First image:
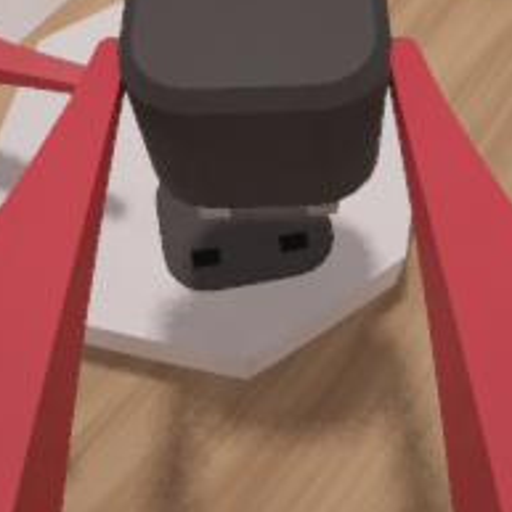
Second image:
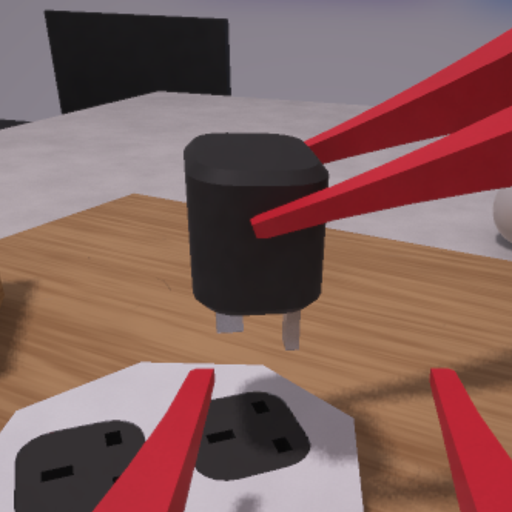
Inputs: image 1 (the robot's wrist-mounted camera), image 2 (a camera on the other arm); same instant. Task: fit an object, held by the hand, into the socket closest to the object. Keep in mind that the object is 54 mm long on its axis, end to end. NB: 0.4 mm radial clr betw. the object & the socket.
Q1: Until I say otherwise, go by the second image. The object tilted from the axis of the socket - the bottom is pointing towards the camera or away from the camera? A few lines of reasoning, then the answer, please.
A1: Bottom at [254, 328]
50 mm back along its center line: [253, 165]
If it were straight, that would be at [250, 163]
The difference has a component of 1.9 px towards the camera
At about 0.86 px/mm, that's 1.9 / 0.86 = 2.2 mm
Its upper end leans asin(2.2 / 50) = 3° that way, so its bottom points away from the camera
So: away
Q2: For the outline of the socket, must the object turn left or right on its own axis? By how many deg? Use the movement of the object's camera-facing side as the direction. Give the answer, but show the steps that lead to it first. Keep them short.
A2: Across its bottom, its midline runs from [216, 330] to [290, 326]
Matched to the socket, that would run from [217, 334] to [288, 323]
So it's rolled about 11° left
So: right, 11°
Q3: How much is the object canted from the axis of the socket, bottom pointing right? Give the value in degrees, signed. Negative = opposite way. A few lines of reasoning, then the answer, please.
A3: Bottom at [254, 328]
50 mm back along its center line: [253, 165]
If it were straight, that would be at [250, 163]
The difference has a component of 3.1 px right
At about 3.8 px/mm, that's 3.1 / 3.8 = 0.8 mm
Its upper end leans asin(0.8 / 50) = 1° that way, so its bottom points left
So: -1
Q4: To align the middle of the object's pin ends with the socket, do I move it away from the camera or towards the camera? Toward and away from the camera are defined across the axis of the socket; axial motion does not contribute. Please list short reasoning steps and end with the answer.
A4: The second image: bottom at [254, 328], socket at [243, 431]
The first image: bottom at [269, 168], socket at [243, 216]
Let g be the gap along the axis, d the offset away from the second image's camera, and s the offset to the right in the second image
s ≈ 4.3 mm
In the second image it looks 31.4 mm out along the axis: 0.79 g + 0.61 d - 0.01 s = 31.4
In the first image it looks 6.2 mm across the axis (right is positive): 0.99 d - 0.16 s = 6.2
Solving: g = 34.4 mm, d = 7.0 mm
So: towards
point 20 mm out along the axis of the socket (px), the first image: [240, 179]
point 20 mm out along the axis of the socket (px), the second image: [241, 380]
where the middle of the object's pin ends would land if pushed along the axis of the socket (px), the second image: [255, 418]
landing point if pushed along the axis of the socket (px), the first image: [269, 234]
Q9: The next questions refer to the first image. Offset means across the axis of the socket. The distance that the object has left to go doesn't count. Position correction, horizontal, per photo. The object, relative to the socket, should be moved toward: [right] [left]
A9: Left
